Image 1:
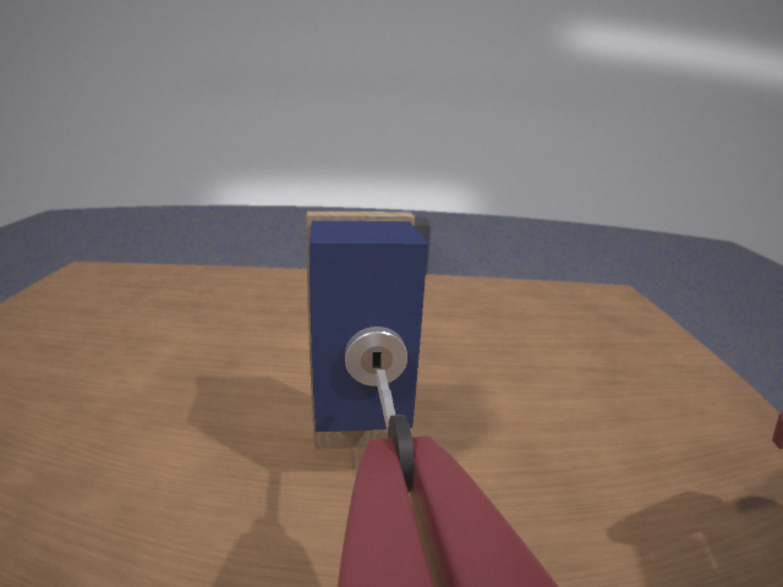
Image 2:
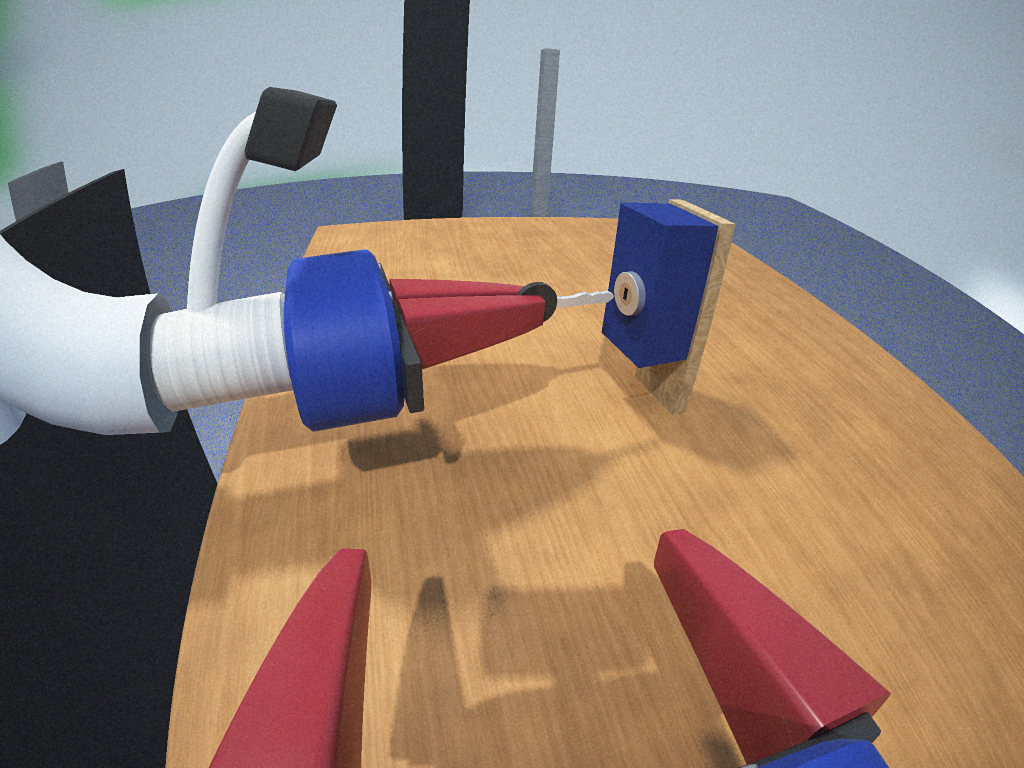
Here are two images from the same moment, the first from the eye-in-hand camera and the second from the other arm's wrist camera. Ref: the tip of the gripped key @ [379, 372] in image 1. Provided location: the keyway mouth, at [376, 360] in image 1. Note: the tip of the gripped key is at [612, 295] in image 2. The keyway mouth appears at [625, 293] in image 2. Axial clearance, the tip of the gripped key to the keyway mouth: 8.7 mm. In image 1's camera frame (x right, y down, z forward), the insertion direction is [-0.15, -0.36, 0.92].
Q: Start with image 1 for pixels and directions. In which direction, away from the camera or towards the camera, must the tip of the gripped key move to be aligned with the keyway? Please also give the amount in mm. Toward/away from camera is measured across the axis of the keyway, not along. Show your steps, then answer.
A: Image 1: tip at [379, 372], keyway at [376, 360]
Image 2: tip at [612, 295], keyway at [625, 293]
Let g be the gap along the axis, d the offset away from image 1's camera, and s the offset to the right in image 1
s ≈ 0.1 mm
In image 1 it looks 4.5 mm out along the axis: 0.51 g + 0.86 d = 4.5
In image 2 it looks 7.2 mm out along the axis: 0.83 g + 0.13 d - 0.53 s = 7.2
Solving: g = 8.7 mm, d = 0.1 mm
So: 0.1 mm towards
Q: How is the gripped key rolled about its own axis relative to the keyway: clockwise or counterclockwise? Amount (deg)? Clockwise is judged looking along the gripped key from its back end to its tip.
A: 0°
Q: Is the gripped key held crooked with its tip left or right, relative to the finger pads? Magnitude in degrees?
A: 0°
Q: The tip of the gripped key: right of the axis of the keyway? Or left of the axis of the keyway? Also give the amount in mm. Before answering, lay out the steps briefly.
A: Tip at [379, 372], keyway at [376, 360]
Gap along the axis ≈ 8.7 mm
Pushed straight in, it lands at [377, 360]
Its miss has a component of 0.2 px right
Scale that way ≈ 2.64 px/mm
Offset = 0.2 / 2.64 = 0.1 mm
So: 0.1 mm right
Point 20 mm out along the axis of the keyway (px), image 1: [383, 389]
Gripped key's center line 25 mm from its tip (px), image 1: [389, 413]
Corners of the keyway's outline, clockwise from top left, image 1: [372, 352], [381, 352], [380, 368], [372, 368]
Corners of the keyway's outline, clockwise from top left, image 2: [625, 286], [628, 289], [626, 301], [623, 298]
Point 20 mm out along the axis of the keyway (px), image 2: [593, 297]
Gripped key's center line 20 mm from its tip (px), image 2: [579, 298]
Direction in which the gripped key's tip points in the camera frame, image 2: [0.93, -0.16, 0.32]
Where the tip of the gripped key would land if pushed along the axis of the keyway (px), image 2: [625, 294]
